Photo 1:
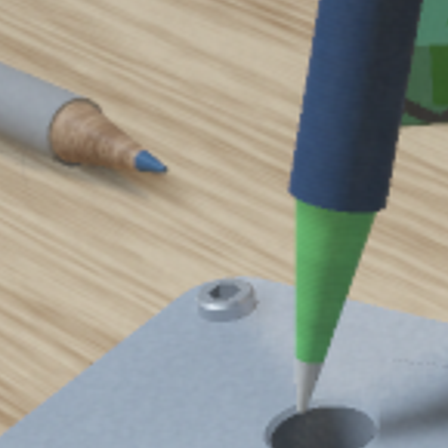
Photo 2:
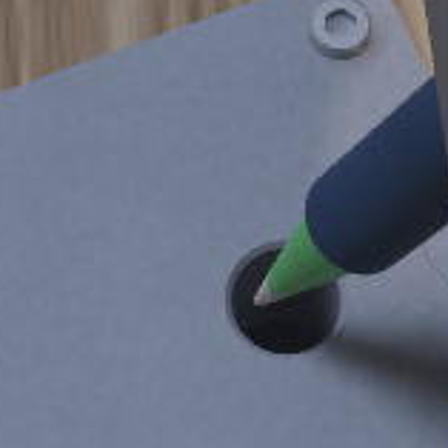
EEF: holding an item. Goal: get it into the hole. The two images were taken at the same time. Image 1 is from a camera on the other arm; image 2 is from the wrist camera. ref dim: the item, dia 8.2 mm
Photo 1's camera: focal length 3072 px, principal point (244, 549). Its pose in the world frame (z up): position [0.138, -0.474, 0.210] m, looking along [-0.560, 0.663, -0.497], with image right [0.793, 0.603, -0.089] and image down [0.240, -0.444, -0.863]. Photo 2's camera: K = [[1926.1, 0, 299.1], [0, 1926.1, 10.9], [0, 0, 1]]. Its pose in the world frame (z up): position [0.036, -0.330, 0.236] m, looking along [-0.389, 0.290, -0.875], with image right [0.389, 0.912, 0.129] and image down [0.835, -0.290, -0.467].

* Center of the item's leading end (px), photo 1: (301, 411)
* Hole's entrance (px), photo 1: (322, 429)
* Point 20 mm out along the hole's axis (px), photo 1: (289, 224)
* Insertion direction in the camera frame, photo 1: [0.15, 0.82, 0.56]
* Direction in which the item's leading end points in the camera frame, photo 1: [-0.15, 0.91, 0.38]
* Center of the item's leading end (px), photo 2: (258, 300)
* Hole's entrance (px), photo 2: (286, 298)
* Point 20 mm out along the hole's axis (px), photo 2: (296, 214)
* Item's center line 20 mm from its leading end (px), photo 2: (364, 214)
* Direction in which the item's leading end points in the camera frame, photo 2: [-0.39, 0.43, 0.81]
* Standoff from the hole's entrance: 3.5 mm
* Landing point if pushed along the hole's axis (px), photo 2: (257, 313)
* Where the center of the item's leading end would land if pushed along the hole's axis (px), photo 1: (306, 445)

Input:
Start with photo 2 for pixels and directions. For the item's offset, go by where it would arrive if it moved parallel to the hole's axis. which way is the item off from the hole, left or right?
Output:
left

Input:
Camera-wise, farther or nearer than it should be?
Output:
Nearer

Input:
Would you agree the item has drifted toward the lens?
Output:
Yes

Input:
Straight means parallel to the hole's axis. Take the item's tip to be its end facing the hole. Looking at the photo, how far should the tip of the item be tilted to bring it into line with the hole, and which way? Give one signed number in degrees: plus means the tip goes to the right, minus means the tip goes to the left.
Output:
20.5°

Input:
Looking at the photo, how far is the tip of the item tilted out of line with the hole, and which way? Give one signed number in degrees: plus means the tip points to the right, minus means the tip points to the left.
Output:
-20.5°

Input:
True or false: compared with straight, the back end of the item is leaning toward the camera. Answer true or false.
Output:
false

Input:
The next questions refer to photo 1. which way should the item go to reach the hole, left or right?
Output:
right

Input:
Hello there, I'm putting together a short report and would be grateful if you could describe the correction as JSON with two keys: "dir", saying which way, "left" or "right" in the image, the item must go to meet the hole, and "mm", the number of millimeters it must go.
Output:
{"dir": "right", "mm": 1.5}
